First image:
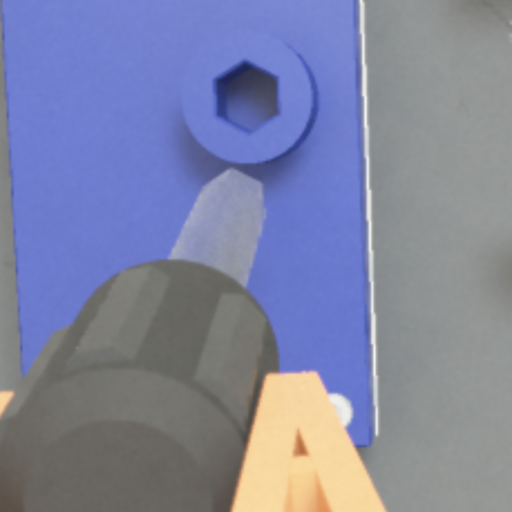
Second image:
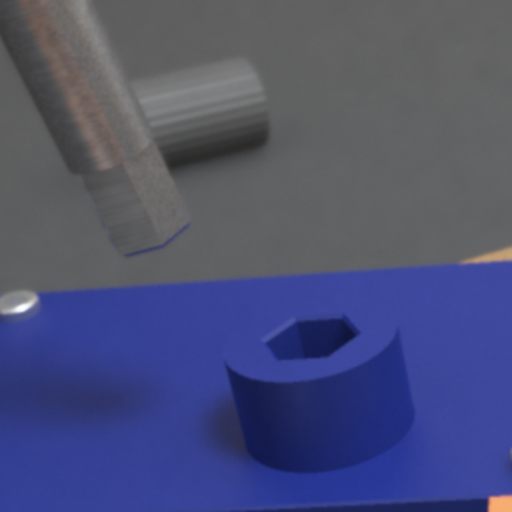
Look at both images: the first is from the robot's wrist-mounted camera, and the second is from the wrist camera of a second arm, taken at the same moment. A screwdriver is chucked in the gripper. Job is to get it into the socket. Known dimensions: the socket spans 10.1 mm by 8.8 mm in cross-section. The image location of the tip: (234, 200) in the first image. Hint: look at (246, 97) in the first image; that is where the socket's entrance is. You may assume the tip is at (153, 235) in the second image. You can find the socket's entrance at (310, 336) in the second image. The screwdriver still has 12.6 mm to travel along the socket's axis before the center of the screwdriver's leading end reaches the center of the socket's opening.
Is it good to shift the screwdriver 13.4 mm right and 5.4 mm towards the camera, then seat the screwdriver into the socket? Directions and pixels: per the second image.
No. Tilt the screwdriver's rear end 11 degrees right, pivoting on its tip. Then make that move, and guide it straight in.
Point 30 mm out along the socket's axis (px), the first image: (216, 89)
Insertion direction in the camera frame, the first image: [0.03, -0.11, 0.99]
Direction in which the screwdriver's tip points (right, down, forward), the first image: [-0.03, -0.28, 0.96]
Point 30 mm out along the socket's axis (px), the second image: (250, 65)
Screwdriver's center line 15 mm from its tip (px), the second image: (89, 106)
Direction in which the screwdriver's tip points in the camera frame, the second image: [0.30, 0.78, 0.56]
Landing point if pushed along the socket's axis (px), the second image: (181, 341)
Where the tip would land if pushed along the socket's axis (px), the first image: (246, 198)
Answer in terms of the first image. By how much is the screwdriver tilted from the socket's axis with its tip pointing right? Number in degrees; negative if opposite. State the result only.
-3
